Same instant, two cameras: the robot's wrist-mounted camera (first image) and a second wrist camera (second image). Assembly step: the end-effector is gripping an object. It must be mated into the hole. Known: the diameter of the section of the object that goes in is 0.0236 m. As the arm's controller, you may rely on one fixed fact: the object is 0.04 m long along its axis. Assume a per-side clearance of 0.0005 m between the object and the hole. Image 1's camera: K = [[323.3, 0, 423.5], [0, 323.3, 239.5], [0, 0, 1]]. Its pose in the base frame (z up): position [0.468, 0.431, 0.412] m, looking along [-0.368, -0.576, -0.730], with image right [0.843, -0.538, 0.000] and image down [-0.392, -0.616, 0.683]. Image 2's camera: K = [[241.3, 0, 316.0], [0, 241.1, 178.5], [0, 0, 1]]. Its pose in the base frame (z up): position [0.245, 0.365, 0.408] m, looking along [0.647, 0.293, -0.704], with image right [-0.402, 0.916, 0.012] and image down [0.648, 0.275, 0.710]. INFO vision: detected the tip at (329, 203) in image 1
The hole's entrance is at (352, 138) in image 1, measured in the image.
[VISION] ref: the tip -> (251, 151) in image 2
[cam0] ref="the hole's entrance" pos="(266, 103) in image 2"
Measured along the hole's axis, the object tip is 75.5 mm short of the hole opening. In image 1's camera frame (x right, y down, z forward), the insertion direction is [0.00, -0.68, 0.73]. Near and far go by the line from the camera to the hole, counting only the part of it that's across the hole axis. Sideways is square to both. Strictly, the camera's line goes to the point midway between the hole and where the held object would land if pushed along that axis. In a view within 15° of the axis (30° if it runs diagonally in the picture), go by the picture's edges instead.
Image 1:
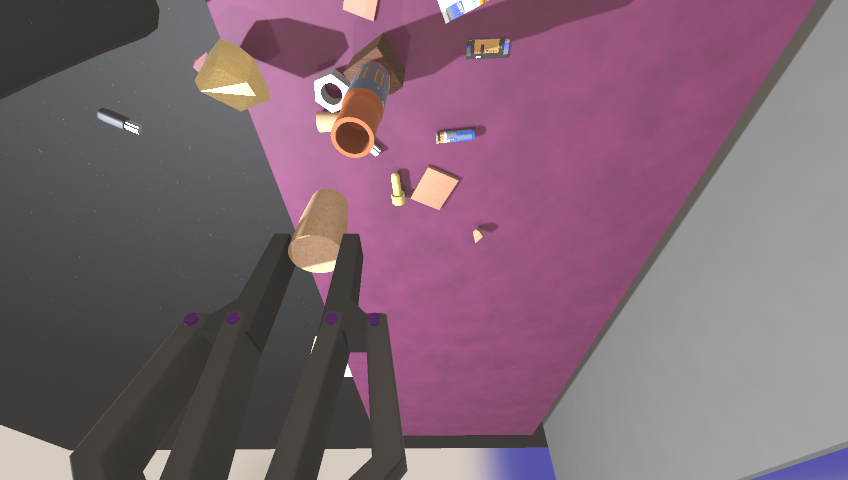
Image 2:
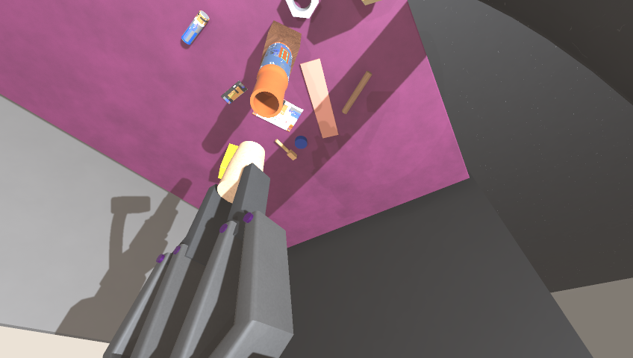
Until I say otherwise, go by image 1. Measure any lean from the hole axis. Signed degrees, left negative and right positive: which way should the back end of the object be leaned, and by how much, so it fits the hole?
-3°
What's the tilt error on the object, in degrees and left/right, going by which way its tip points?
3° left
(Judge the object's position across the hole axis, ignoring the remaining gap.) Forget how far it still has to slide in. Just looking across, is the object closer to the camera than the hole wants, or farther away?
farther away
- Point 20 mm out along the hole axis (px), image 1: (347, 151)
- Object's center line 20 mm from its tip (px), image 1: (323, 227)
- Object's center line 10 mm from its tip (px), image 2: (248, 160)
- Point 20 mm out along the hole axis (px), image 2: (263, 114)
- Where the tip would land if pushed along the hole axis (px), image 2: (265, 101)
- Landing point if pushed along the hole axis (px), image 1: (351, 140)
